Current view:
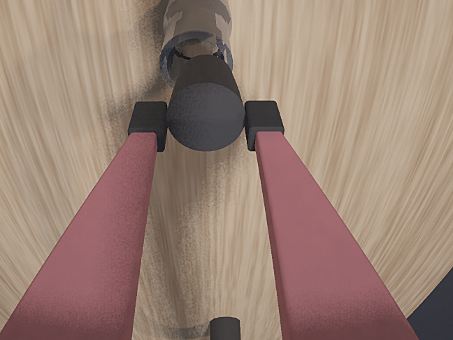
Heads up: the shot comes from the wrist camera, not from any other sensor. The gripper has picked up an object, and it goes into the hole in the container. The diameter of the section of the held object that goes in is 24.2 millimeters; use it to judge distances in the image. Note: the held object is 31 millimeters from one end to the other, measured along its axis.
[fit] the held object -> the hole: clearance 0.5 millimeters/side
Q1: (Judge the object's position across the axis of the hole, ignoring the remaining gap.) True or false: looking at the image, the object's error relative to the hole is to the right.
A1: True

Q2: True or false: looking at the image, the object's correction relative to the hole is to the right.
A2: False

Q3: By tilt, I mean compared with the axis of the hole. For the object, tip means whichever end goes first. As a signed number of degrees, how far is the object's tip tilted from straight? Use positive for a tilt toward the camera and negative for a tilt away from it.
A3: -5.0°
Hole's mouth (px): [195, 65]
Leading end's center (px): [205, 79]
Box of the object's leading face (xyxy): [179, 54, 232, 103]
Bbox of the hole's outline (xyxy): [166, 38, 224, 90]
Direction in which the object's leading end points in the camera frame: [0.01, -0.50, 0.87]
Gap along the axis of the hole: 12.9 mm
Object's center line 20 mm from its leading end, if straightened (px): [206, 107]
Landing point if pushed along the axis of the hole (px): [205, 65]
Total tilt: 5.0 degrees
